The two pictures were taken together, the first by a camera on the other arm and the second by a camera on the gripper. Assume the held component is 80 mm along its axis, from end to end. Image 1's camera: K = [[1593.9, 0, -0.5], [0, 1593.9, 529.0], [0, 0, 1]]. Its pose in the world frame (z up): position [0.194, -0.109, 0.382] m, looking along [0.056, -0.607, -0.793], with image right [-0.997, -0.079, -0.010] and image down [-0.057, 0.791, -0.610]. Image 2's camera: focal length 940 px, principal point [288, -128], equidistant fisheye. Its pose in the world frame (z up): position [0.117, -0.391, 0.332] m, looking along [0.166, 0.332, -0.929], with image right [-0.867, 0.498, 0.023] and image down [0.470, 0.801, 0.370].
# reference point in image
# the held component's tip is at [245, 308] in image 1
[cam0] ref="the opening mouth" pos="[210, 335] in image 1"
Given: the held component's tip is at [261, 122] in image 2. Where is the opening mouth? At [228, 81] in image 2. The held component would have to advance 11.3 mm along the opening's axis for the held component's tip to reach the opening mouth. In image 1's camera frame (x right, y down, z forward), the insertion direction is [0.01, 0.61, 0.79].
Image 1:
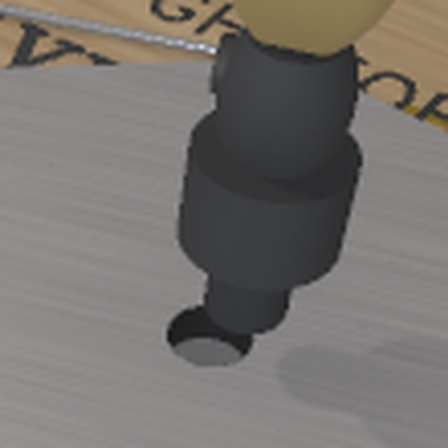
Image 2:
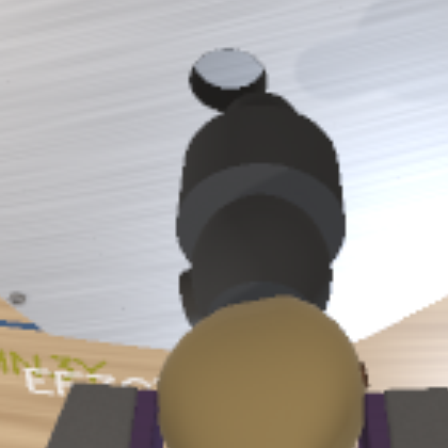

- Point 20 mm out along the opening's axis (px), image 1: [221, 249]
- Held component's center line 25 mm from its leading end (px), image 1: [268, 184]
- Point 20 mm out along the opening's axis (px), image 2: [224, 145]
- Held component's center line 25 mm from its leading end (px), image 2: [261, 206]
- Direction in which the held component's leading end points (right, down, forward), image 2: [-0.02, -0.30, 0.95]
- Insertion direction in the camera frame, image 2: [-0.02, -0.37, 0.93]
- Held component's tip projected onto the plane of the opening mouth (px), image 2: [261, 87]
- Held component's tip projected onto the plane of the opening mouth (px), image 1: [237, 355]

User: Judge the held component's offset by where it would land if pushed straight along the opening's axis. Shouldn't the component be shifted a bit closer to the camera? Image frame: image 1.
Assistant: No

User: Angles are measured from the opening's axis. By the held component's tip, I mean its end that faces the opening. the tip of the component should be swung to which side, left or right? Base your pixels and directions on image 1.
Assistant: right

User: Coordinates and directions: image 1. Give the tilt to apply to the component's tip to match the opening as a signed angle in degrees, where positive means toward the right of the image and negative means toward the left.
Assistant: +1.7°

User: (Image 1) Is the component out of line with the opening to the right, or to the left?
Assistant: right

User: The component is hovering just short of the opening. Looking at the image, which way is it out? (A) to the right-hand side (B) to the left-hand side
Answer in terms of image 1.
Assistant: A

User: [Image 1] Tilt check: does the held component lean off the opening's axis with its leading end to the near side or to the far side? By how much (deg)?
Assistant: 3.7 degrees to the near side

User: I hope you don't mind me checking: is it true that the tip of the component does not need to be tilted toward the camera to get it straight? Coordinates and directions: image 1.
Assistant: Yes

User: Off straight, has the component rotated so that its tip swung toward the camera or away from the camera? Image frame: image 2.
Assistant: Away from the camera

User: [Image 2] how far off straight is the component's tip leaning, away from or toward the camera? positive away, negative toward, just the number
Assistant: +4.1°
